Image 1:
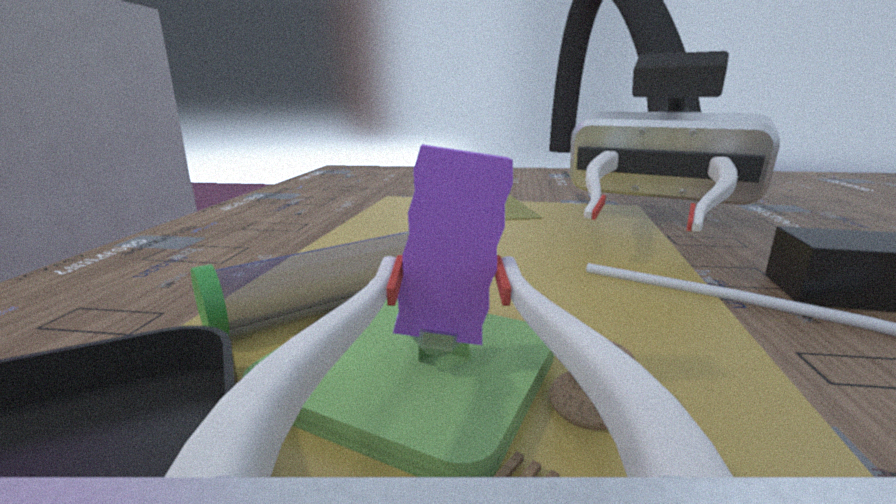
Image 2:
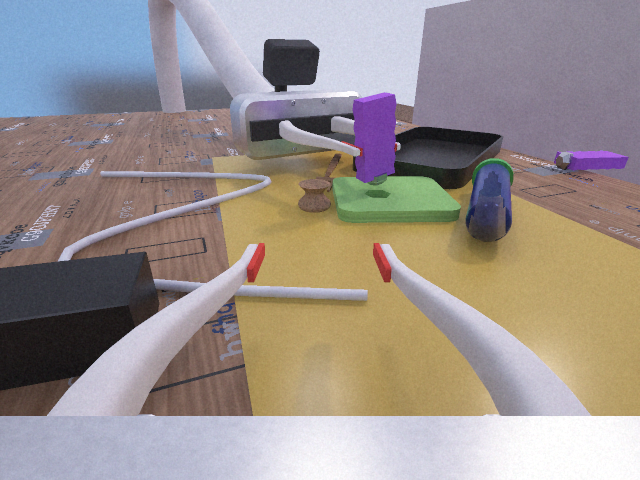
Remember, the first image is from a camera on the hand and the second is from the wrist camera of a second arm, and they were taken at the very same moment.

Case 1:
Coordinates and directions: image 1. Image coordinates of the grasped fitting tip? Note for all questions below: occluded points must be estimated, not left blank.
[435, 348]

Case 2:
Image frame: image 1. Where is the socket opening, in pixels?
[444, 352]

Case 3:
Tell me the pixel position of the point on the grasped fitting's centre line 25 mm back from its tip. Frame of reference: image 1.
[446, 280]

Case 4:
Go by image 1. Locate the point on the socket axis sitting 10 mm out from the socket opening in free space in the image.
[444, 328]

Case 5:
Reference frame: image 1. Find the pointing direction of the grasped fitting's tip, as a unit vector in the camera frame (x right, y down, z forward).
[-0.15, 0.95, 0.27]

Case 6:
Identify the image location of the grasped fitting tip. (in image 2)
[375, 182]

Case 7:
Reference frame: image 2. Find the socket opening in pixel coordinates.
[377, 193]

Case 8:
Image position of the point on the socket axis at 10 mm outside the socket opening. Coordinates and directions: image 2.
[378, 181]

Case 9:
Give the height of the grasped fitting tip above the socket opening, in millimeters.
6.6

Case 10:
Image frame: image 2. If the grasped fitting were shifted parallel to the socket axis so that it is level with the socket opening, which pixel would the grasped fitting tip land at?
[375, 190]

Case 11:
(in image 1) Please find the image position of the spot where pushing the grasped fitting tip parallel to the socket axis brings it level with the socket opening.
[435, 364]

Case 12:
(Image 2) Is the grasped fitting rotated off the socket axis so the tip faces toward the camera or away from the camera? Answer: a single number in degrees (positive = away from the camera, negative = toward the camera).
8

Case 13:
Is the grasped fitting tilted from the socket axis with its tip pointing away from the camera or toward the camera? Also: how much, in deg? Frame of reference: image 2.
8 deg away

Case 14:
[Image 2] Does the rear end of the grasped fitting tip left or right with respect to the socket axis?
left

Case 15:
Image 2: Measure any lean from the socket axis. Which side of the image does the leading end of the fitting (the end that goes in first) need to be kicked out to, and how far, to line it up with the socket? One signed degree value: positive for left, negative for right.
5°

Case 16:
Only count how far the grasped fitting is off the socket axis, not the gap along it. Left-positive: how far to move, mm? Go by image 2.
-2.4 mm

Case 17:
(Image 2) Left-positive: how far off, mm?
2.4 mm

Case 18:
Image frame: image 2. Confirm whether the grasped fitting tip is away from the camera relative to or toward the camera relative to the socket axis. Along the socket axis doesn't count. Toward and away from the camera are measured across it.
away

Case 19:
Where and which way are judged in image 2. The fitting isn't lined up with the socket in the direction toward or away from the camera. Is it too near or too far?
Too far

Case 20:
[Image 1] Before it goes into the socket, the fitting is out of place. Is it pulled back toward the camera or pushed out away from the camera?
Pulled back

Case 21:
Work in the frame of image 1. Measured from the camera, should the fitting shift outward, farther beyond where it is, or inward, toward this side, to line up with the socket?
Outward
